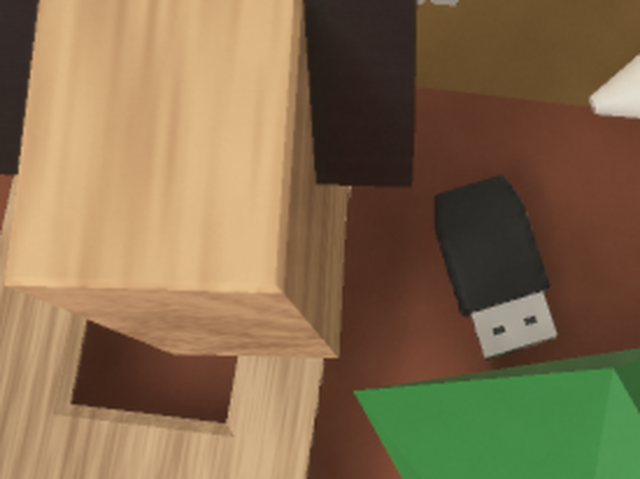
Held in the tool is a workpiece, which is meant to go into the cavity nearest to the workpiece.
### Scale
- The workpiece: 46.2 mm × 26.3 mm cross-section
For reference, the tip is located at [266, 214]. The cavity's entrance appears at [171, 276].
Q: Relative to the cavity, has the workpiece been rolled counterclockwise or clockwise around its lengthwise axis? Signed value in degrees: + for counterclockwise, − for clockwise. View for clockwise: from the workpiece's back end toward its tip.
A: +6

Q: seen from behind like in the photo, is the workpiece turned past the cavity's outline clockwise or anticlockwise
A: anticlockwise

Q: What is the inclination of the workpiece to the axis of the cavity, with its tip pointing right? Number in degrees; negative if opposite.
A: -2

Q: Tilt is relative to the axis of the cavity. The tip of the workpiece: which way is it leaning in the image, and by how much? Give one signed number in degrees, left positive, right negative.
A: 2°

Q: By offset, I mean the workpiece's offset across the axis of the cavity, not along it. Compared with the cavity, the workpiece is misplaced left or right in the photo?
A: Right

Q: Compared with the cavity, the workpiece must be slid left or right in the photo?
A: Left

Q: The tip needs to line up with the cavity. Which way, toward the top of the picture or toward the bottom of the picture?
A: Down

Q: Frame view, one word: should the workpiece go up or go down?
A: down
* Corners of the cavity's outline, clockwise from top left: [121, 138], [270, 156], [225, 423], [67, 403]
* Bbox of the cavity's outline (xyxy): [67, 138, 270, 423]
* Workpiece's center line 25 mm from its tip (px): [244, 180]
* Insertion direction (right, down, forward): [-0.01, 0.27, 0.96]
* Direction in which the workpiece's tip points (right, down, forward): [-0.04, 0.25, 0.97]
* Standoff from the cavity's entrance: 14.6 mm
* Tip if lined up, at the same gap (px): [150, 262]
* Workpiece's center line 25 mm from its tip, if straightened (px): [239, 178]
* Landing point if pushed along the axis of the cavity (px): [278, 231]
